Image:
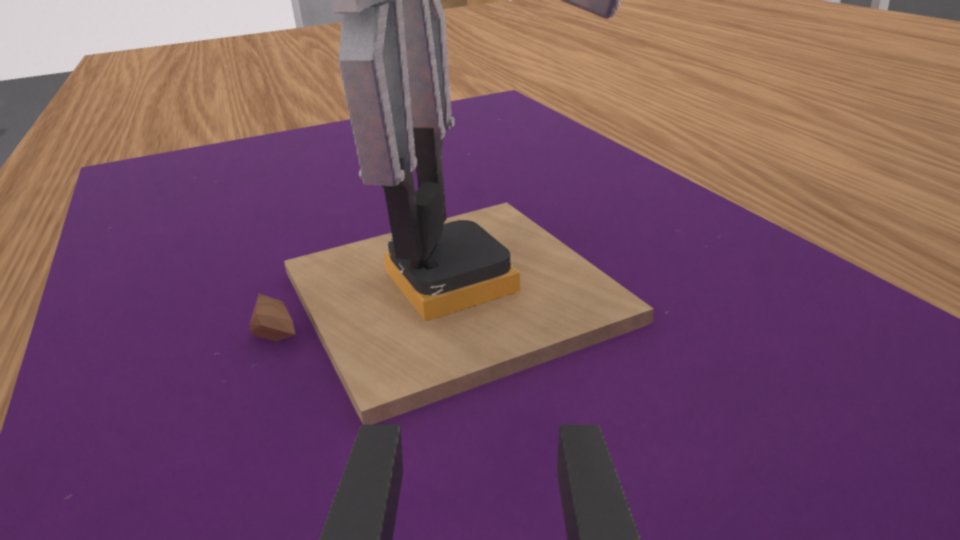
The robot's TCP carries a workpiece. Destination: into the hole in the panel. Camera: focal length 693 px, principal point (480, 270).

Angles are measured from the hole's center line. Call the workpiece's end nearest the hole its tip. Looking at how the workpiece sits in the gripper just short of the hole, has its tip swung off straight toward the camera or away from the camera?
Its tip has swung 5.1° away from the camera.
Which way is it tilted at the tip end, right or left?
left
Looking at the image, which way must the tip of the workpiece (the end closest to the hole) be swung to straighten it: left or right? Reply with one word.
right
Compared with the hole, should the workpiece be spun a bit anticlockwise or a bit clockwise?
anticlockwise
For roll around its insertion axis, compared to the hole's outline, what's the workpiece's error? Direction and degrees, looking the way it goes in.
Clockwise 40.8°
